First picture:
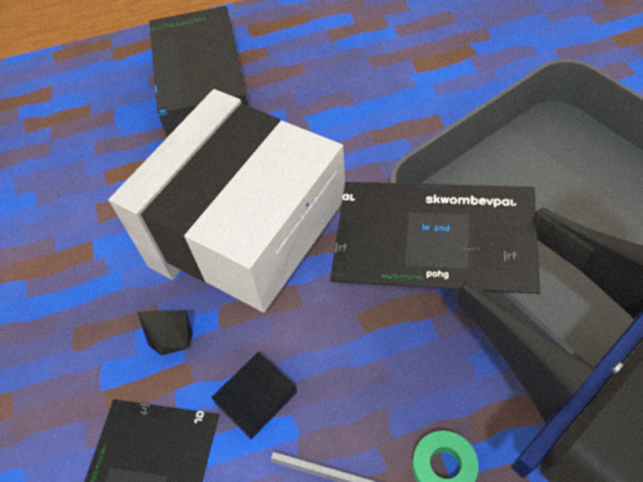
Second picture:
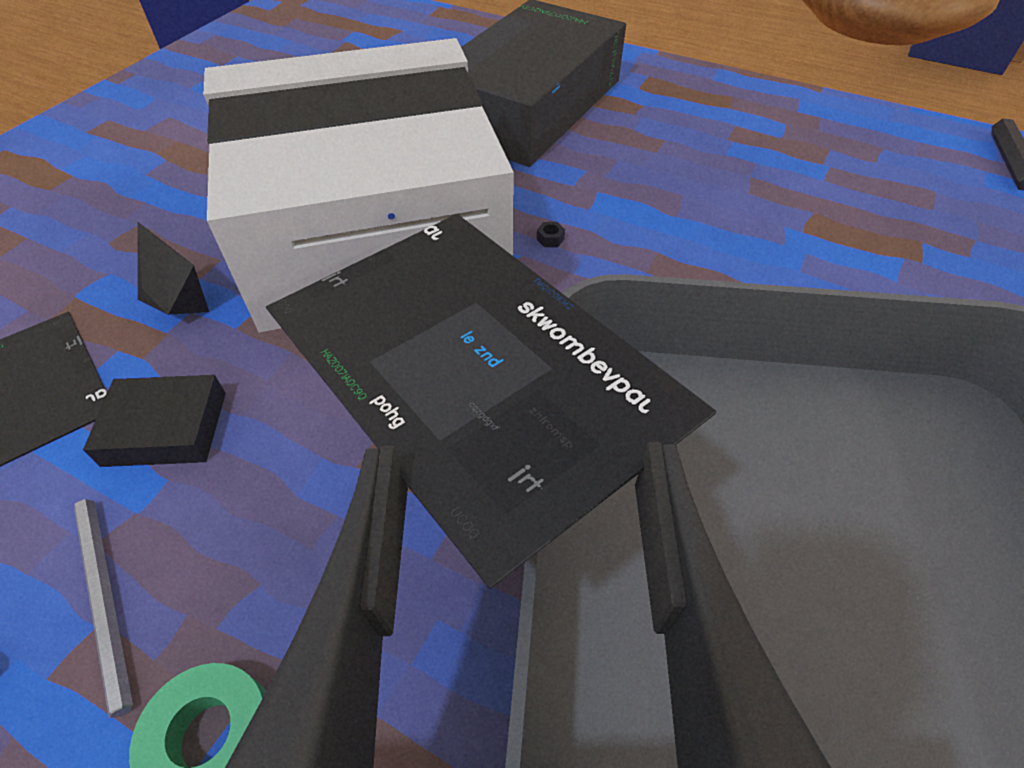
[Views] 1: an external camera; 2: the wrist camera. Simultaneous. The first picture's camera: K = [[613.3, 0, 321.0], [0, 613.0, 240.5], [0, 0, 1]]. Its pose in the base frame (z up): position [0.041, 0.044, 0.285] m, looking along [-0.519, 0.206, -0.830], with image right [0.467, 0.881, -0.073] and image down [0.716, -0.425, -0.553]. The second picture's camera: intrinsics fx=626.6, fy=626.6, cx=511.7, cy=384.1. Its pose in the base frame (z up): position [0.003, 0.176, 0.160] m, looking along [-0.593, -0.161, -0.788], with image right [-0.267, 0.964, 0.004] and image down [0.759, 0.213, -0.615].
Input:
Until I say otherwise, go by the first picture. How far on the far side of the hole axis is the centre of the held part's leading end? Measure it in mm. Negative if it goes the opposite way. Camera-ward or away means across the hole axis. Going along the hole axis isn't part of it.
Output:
-12.4

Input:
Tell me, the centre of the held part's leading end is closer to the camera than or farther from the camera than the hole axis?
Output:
closer

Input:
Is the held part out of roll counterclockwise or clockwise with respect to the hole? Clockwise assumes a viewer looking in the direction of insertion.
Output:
counterclockwise

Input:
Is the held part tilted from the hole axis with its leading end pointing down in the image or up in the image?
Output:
down

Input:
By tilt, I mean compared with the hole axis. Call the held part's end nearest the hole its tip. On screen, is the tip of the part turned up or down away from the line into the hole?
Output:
down

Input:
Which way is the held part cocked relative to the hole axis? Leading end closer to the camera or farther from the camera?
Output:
closer

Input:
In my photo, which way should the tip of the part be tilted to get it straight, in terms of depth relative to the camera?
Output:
Away from the camera
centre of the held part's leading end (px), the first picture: [337, 229]
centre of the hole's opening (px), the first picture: [307, 209]
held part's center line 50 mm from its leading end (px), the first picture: [450, 233]
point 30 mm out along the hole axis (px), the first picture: [362, 233]
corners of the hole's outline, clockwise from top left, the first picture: [335, 170], [335, 172], [277, 251], [277, 249]
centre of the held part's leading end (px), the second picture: [367, 257]
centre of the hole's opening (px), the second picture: [393, 228]
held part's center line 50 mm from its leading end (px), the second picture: [489, 374]
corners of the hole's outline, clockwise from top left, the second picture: [295, 241], [485, 210], [485, 215], [297, 246]
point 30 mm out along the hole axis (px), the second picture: [411, 300]
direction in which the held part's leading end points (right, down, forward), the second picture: [-0.62, -0.58, 0.53]
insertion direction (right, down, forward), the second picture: [-0.27, -0.76, 0.59]
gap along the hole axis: 22.3 mm
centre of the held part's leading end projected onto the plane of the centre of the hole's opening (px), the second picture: [356, 204]
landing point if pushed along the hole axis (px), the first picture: [296, 210]
